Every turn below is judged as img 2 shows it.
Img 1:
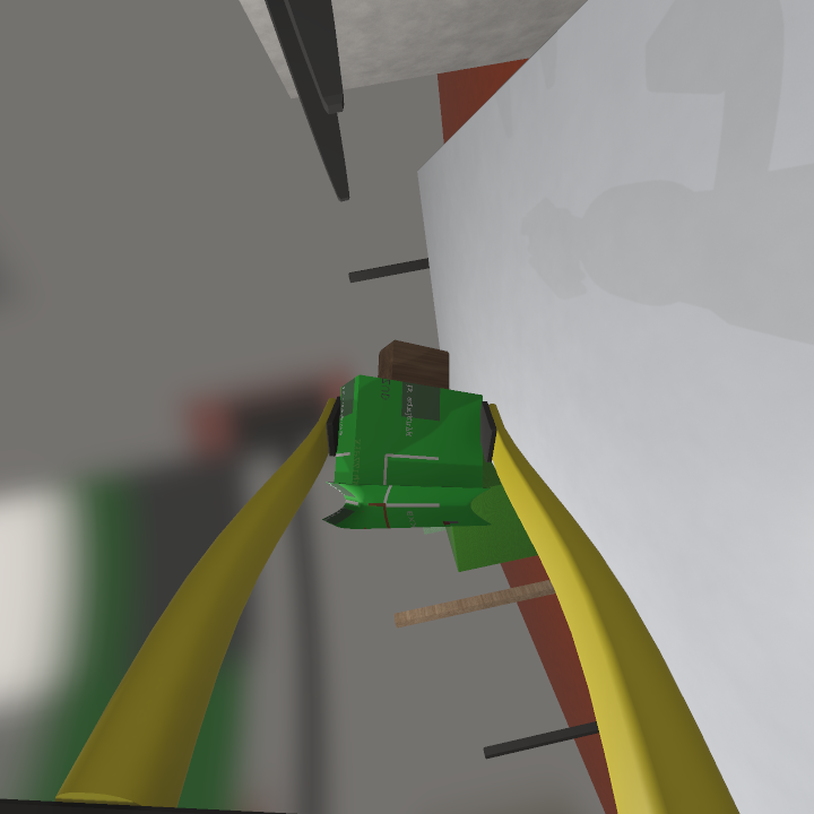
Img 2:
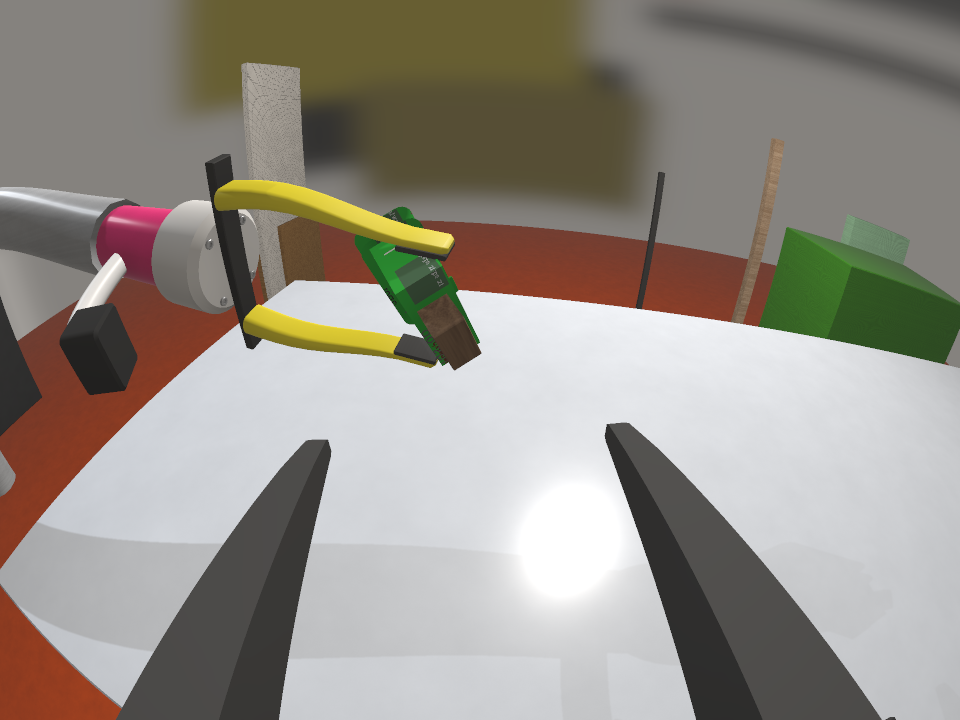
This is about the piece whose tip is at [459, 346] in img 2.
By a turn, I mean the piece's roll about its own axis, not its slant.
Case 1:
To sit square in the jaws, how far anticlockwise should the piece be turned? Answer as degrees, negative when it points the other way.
-27.2
